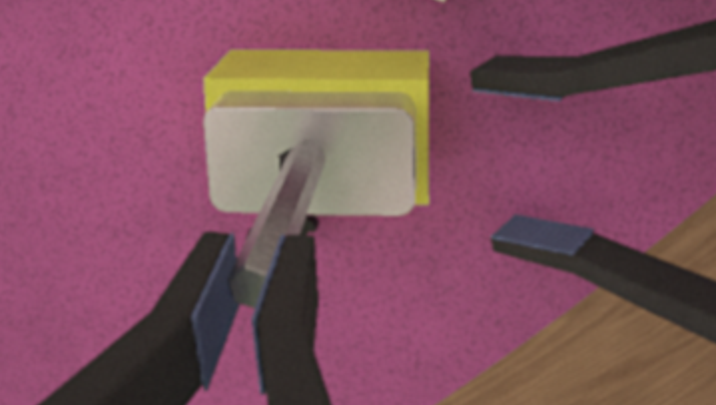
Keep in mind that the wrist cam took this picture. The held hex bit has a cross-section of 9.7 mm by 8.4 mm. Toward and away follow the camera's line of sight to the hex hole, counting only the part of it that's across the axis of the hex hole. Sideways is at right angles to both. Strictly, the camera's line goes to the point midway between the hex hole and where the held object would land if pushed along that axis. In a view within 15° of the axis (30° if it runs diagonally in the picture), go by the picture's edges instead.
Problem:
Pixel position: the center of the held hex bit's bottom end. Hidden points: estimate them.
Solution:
[308, 154]
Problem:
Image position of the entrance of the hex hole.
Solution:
[295, 164]
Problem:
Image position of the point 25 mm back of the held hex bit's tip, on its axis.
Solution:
[294, 188]
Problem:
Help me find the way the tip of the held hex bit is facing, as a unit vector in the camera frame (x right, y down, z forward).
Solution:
[0.00, -0.16, 0.99]
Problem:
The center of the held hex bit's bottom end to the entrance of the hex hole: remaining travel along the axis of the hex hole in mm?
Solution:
0.3 mm
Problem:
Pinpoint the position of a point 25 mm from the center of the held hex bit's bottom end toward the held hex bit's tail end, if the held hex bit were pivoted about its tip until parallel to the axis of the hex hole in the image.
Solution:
[294, 191]
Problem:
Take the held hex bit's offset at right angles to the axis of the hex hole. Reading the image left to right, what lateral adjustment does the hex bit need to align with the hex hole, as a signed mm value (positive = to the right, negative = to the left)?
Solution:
-2.3 mm
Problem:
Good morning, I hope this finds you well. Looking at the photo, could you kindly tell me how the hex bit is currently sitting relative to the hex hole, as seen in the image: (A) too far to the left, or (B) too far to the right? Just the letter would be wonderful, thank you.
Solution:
B
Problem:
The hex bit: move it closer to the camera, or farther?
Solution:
Farther
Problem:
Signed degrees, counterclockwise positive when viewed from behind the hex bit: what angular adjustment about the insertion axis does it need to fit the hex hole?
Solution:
-11
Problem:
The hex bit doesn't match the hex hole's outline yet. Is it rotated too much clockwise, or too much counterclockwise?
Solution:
It's rotated too much counterclockwise.
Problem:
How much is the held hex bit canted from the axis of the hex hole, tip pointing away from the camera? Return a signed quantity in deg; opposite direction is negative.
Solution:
2
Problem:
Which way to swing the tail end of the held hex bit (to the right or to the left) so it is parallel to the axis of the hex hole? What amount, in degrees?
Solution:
1 deg right
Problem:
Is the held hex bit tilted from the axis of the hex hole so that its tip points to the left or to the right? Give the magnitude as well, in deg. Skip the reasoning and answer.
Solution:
1 deg right
